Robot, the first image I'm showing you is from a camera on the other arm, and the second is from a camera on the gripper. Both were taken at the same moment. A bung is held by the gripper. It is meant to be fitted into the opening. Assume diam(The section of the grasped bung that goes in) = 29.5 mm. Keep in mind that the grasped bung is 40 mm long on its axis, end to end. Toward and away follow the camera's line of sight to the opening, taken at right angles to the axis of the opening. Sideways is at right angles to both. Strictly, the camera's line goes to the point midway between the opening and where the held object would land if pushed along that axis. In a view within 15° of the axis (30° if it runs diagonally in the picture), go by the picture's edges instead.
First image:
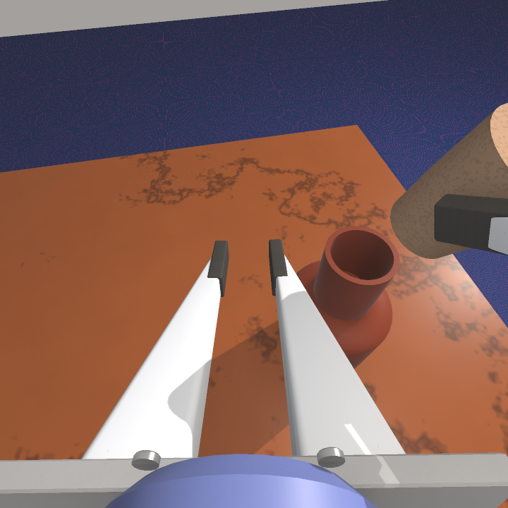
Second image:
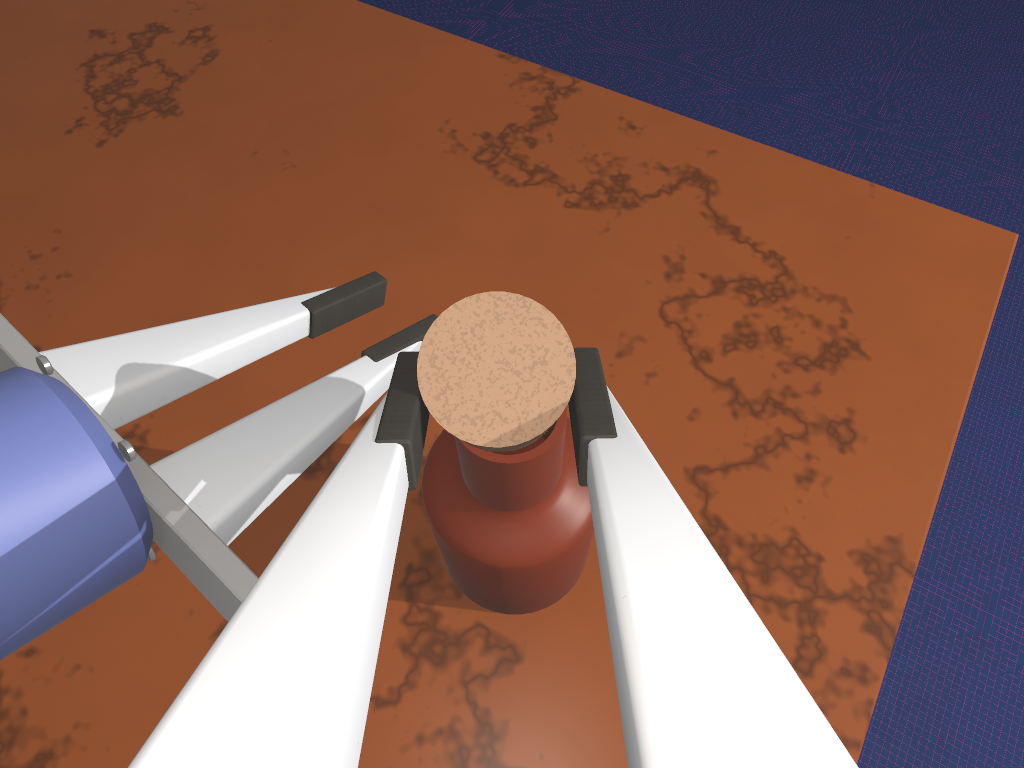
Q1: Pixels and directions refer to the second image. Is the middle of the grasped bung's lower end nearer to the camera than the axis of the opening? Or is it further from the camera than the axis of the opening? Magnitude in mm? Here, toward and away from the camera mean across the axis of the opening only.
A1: Nearer, 15.8 mm
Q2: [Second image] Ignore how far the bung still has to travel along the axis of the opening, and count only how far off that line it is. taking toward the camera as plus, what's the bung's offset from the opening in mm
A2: +15.8 mm
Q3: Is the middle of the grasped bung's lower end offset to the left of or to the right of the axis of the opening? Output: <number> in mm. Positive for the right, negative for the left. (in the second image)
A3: -1.8
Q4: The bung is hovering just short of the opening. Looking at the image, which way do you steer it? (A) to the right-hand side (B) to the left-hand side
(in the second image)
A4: A
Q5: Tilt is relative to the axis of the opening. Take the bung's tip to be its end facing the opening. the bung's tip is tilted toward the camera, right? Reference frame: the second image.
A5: no
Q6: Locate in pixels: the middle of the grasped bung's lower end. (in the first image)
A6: [422, 225]
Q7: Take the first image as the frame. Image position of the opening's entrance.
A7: [361, 253]
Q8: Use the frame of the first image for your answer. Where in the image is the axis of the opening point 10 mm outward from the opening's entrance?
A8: [367, 240]
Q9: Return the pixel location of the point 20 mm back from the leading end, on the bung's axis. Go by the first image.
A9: [470, 197]
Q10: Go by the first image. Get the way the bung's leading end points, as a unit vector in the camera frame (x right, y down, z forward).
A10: [-0.20, 0.35, 0.92]
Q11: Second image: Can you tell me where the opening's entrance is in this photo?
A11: [508, 409]
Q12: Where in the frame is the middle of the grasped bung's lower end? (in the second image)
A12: [501, 400]
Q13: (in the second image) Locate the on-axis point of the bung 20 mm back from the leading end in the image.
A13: [499, 386]
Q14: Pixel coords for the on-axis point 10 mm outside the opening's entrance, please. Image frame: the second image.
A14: [508, 393]
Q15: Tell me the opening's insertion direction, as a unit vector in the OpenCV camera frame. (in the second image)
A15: [0.02, 0.50, 0.86]
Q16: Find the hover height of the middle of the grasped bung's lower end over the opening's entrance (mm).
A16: 34.6 mm
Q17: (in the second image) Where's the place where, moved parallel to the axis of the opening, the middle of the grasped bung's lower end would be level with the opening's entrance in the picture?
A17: [505, 456]
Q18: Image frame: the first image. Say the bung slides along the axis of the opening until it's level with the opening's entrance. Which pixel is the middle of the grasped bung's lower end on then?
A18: [388, 274]
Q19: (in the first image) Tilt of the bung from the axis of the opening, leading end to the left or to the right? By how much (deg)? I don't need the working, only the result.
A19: Left, 19°
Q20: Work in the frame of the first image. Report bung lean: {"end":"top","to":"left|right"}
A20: {"end":"top","to":"right"}
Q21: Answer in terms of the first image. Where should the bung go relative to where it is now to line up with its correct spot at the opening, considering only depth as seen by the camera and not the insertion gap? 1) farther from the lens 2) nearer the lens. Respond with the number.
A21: 1
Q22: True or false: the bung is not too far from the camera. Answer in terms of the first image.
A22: True
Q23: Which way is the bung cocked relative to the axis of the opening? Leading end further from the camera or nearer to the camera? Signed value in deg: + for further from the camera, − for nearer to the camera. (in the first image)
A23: 4
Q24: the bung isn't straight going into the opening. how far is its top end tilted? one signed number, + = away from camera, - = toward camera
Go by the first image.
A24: -4°
